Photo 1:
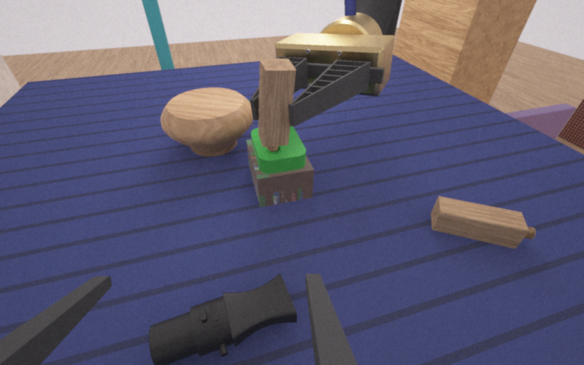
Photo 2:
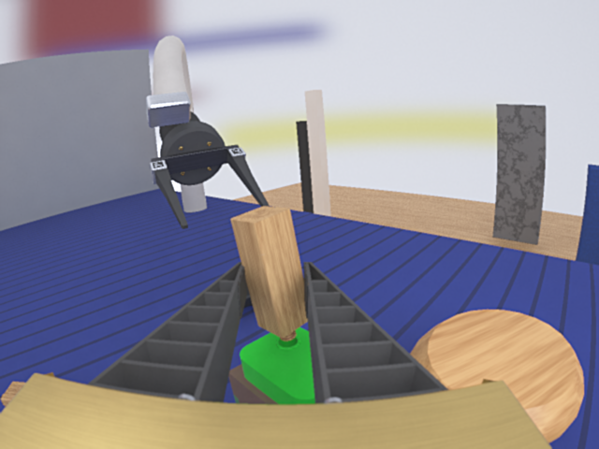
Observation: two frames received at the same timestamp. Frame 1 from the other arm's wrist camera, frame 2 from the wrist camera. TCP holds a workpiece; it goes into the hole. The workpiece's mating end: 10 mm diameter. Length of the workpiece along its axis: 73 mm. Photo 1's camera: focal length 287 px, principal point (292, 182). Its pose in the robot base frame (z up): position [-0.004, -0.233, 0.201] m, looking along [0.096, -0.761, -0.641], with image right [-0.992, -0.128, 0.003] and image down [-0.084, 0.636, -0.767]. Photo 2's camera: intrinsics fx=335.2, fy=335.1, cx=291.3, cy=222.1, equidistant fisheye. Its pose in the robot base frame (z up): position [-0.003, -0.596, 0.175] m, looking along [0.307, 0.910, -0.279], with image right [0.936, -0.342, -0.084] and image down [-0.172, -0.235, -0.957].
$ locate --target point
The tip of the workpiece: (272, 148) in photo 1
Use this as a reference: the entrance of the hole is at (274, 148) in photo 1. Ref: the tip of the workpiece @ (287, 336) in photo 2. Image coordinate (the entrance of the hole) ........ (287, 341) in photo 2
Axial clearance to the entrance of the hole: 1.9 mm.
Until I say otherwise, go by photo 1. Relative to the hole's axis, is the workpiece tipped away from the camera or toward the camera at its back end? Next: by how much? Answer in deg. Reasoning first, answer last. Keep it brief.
If it were straight, the workpiece would be seen about 57° from end-on
It's seen about 54° from end-on
Its back end leans 57 - 54 = 3° toward the camera, so its lower end points away from the camera
So: 3 deg toward

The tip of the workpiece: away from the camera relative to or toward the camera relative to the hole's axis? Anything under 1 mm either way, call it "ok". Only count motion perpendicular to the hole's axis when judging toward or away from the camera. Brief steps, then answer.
Photo 1: lower end at (272, 148), hole at (274, 148)
Photo 2: lower end at (287, 336), hole at (287, 341)
Let g be the gap along the axis, d the offset away from photo 1's camera, and s the offset to the right in photo 1
s ≈ -1.5 mm
In photo 1 it looks 0.4 mm out along the axis: 0.84 g + 0.55 d = 0.4
In photo 2 it looks 3.0 mm out along the axis: 0.81 g - 0.53 d - 0.27 s = 3.0
Solving: g = 1.8 mm, d = -2.1 mm
So: toward

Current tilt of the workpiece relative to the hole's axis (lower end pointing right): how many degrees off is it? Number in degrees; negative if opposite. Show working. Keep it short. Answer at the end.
Lower end at (272, 148)
50 mm back along its center line: (275, 95)
If it were straight, that would be at (269, 93)
The difference has a component of 5.7 px right
At about 1.3 px/mm, that's 5.7 / 1.3 = 4.4 mm
Its back end leans asin(4.4 / 50) = 5° that way, so its lower end points left
So: -5
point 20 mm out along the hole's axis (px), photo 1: (273, 128)
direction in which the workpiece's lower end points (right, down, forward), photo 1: [-0.09, 0.74, 0.67]
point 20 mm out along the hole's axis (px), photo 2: (284, 311)
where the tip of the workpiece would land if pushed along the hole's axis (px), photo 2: (288, 338)
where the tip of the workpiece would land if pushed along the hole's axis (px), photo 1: (272, 150)
